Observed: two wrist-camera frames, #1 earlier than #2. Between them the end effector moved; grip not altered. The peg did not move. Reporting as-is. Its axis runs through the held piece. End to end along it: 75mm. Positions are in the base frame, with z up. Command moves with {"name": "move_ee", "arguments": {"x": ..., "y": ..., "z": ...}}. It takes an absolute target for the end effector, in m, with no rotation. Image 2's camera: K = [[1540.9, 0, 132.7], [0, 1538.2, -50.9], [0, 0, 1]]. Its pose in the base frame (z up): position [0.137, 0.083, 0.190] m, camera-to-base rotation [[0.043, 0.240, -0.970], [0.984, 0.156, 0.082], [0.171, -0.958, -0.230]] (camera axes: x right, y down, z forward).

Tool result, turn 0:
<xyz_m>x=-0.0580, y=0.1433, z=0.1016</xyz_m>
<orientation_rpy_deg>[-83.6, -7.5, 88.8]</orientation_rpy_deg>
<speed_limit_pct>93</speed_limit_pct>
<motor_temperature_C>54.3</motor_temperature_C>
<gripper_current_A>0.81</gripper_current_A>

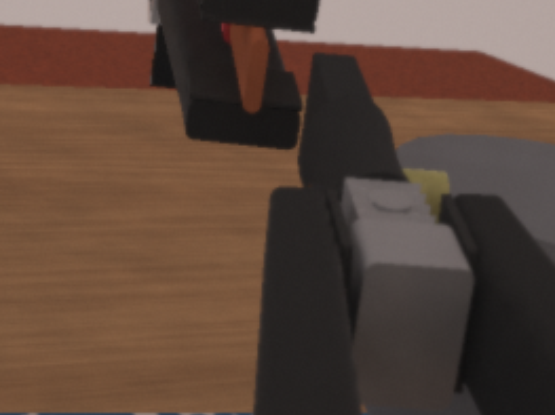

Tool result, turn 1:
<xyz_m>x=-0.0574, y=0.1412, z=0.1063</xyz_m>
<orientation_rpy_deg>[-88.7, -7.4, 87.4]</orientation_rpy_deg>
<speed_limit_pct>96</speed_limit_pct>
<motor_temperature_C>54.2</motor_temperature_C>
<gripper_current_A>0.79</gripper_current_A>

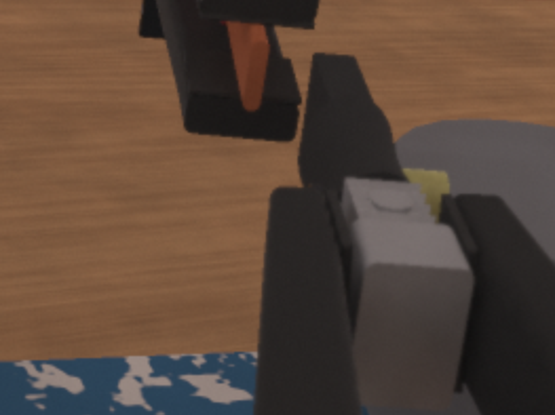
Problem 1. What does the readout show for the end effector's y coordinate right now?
0.1412
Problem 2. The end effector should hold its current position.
{"name": "move_ee", "arguments": {"x": -0.0574, "y": 0.1412, "z": 0.1063}}
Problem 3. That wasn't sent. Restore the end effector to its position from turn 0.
{"name": "move_ee", "arguments": {"x": -0.0580, "y": 0.1433, "z": 0.1016}}
